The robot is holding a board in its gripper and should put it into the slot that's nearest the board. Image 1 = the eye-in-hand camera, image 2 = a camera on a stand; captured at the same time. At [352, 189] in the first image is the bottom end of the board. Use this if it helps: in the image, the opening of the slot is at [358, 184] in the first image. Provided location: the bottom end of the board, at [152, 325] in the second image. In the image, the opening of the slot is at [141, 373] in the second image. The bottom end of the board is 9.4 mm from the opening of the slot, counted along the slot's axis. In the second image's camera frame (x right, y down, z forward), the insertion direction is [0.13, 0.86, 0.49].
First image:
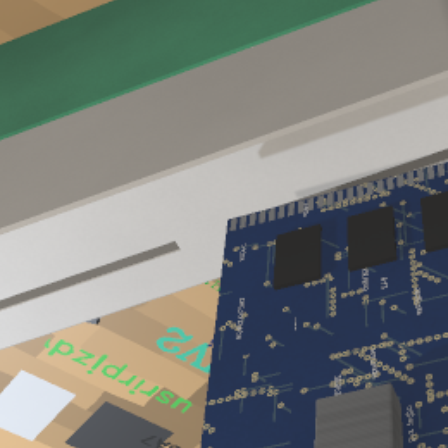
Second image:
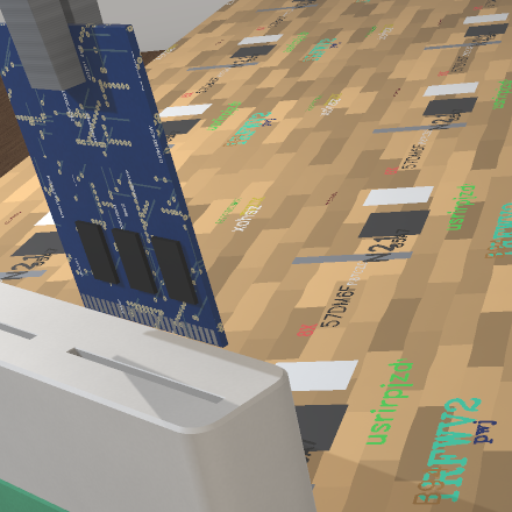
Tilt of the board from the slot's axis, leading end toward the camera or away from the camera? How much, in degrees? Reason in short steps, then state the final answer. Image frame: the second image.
Leading end at [152, 325]
50 mm back along its center line: [79, 107]
If it were straight, that would be at [93, 105]
The difference has a component of 1.3 px away from the camera
At about 1.23 px/mm, that's 1.3 / 1.23 = 1.1 mm
Its tail end leans asin(1.1 / 50) = 1° that way, so its leading end points toward the camera
So: Toward, 1°
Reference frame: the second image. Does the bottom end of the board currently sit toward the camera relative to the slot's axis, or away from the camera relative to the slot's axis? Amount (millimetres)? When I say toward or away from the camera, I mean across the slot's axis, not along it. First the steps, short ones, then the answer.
The second image: leading end at [152, 325], slot at [141, 373]
The first image: leading end at [352, 189], slot at [358, 184]
Let g be the gap along the axis, d the offset away from the second image's camera, and s the offset to the right in the second image
s ≈ 5.1 mm
In the second image it looks 9.6 mm out along the axis: 0.9 g + 0.44 d = 9.6
In the first image it looks -1.2 mm across the axis (right is positive): -0.96 d + 0.29 s = -1.2
Solving: g = 9.3 mm, d = 2.8 mm
So: Away, 2.8 mm
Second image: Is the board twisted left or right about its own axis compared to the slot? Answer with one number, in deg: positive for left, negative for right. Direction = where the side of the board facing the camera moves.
3
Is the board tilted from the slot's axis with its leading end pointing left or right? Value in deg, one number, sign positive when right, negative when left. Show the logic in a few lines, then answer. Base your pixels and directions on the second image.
Leading end at [152, 325]
50 mm back along its center line: [79, 107]
If it were straight, that would be at [93, 105]
The difference has a component of 14.1 px left
At about 5.08 px/mm, that's 14.1 / 5.08 = 2.8 mm
Its tail end leans asin(2.8 / 50) = 3° that way, so its leading end points right
So: 3
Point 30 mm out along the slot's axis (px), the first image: [366, 280]
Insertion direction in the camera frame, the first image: [-0.07, -0.66, 0.75]
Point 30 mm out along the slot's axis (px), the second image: [106, 249]
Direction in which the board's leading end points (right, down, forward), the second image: [0.19, 0.86, 0.48]
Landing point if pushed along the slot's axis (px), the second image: [162, 362]
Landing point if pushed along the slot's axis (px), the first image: [350, 161]
